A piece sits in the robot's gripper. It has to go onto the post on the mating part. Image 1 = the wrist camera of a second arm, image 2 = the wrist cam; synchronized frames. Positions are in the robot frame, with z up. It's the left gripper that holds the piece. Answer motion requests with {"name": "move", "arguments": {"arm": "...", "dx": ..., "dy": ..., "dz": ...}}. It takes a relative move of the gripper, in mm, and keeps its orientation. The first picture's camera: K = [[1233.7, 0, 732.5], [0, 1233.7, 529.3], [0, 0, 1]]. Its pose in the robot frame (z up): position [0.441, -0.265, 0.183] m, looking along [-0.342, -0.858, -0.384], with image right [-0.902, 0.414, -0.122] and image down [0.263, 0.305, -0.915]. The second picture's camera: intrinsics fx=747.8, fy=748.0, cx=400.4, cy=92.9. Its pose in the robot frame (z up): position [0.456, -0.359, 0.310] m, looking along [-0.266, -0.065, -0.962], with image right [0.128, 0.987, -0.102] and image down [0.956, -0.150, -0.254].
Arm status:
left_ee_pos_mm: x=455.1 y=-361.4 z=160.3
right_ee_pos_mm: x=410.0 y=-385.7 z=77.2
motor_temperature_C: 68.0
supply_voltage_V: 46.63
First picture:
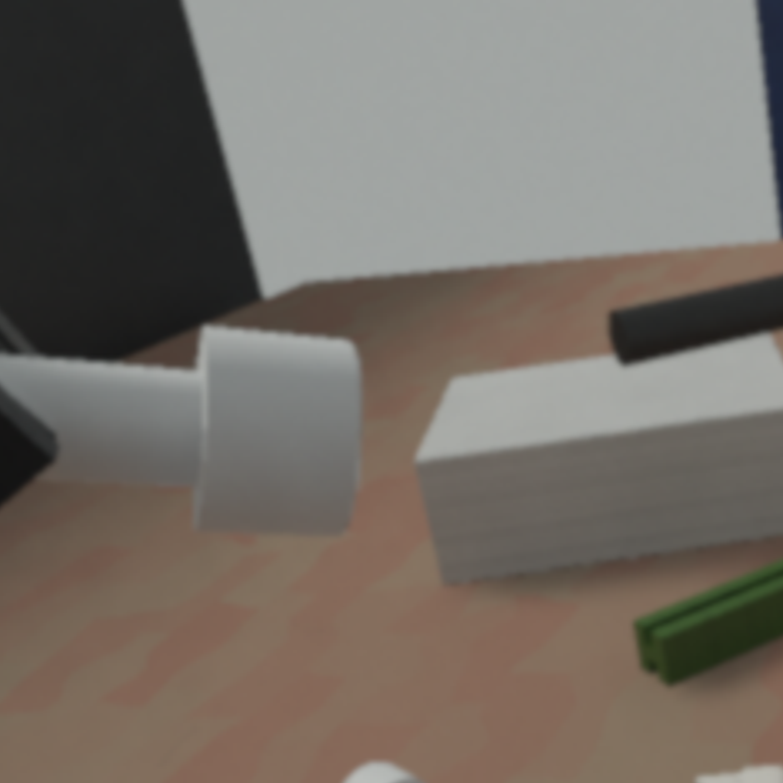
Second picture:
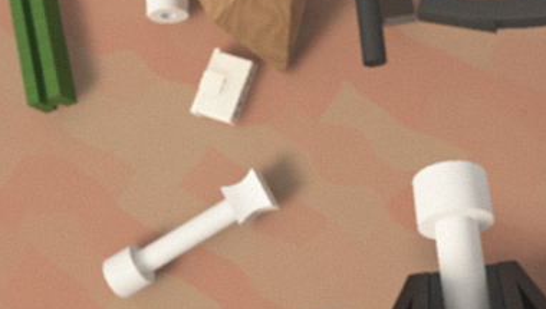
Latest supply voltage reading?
46.63 V
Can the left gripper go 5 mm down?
{"name": "move", "arguments": {"arm": "left", "dx": 0.0, "dy": 0.0, "dz": -5.0}}
